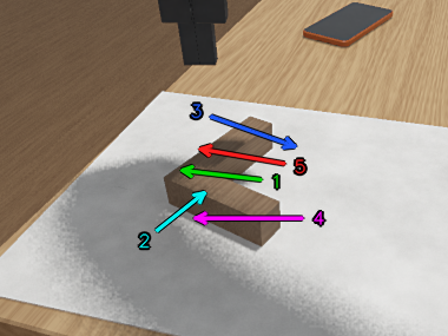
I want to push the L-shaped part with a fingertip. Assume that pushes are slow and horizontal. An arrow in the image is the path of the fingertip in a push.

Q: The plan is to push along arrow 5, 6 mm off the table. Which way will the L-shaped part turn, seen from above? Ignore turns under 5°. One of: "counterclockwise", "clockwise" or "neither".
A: counterclockwise
